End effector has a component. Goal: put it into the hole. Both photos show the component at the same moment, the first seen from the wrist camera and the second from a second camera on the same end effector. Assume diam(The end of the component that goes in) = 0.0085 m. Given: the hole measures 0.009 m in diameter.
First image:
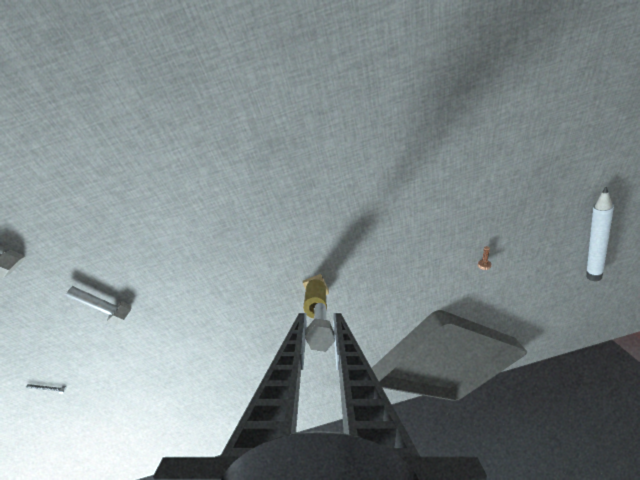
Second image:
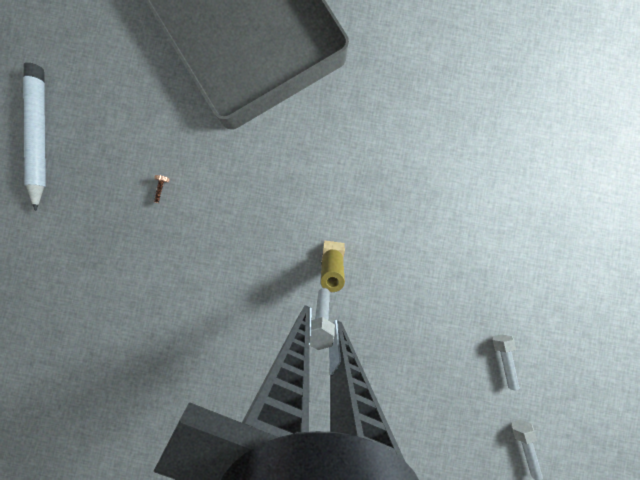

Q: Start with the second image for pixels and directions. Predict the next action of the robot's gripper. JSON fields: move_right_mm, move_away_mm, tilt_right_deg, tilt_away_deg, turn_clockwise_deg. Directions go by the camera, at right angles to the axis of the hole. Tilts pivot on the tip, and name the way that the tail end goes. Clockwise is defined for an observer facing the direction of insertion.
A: {"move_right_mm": 6.2, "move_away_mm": -2.7, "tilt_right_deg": 1, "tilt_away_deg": -3, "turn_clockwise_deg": 0}
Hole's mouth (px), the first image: (315, 308)
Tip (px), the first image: (320, 308)
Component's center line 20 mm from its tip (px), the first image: (320, 320)
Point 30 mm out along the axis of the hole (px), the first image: (314, 327)
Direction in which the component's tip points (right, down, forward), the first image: [0.01, -0.14, 0.99]
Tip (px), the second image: (323, 293)
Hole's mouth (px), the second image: (332, 282)
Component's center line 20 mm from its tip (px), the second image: (322, 311)
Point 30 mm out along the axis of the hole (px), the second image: (332, 306)
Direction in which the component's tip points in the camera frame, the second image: [0.07, -0.42, 0.90]
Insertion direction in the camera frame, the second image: [0.05, -0.38, 0.92]
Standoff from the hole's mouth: 11 mm
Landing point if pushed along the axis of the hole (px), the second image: (324, 284)
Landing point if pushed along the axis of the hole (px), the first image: (320, 301)

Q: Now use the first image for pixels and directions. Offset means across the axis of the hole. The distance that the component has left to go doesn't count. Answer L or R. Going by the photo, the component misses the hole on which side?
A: R
